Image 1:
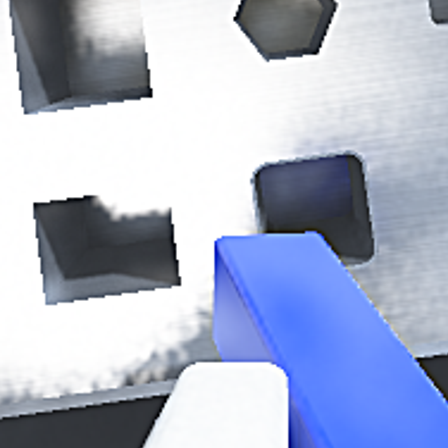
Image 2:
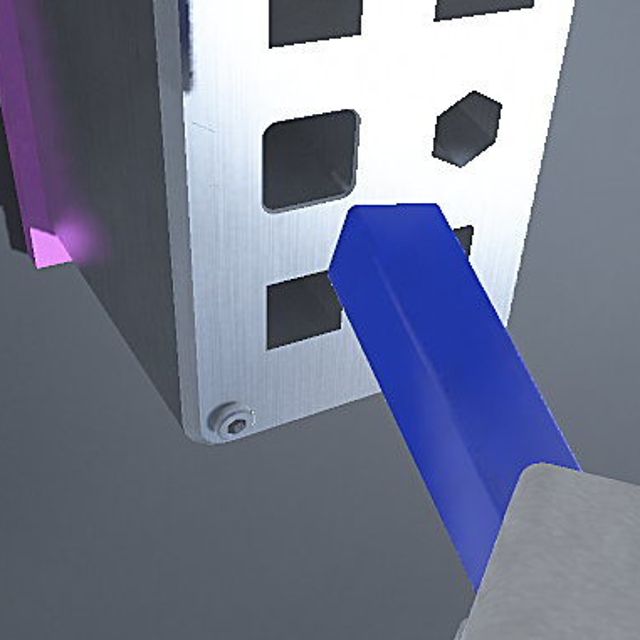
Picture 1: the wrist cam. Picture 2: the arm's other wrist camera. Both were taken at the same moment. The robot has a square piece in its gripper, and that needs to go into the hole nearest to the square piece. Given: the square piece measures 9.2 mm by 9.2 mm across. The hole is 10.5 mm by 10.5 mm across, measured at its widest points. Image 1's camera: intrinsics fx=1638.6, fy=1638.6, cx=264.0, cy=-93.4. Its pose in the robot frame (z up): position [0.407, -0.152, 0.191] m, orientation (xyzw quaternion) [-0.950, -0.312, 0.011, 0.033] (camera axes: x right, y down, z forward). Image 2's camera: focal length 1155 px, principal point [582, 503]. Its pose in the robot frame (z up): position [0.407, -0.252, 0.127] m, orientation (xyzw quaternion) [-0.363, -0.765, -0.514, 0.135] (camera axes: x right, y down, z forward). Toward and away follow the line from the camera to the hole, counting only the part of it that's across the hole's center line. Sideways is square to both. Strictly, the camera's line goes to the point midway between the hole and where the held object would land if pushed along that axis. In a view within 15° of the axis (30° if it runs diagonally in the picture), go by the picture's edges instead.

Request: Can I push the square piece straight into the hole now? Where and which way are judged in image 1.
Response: Not yet. Swing the square piece's tail end 9 deg to the left and 7 deg toward the top of the picture, pivoting on its tip. Twist it 8 deg anticlockwise, as seen from its tail end. Move the square piece 4.4 mm to the right and 3.8 mm toward the top of the picture. Then guide it straight in.
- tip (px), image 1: [268, 288]
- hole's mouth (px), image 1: [314, 214]
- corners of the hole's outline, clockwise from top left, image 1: [252, 167], [361, 152], [377, 262], [267, 278]
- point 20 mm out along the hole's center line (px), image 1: [321, 243]
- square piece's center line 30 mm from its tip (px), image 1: [341, 419]
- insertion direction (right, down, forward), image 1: [0.00, 0.07, 1.00]
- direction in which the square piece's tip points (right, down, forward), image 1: [-0.16, -0.05, 0.99]
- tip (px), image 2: [383, 241]
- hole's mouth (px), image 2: [311, 162]
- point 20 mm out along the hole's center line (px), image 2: [410, 277]
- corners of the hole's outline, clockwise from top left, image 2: [264, 126], [359, 109], [352, 194], [264, 214]
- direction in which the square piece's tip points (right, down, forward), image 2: [-0.43, -0.81, 0.40]
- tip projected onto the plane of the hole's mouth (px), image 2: [284, 125]
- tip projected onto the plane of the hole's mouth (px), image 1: [267, 255]
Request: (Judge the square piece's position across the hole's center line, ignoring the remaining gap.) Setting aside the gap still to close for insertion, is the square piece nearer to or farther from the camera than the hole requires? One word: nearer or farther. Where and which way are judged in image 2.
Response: nearer
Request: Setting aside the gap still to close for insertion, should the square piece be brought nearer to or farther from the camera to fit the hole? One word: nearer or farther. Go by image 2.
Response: farther
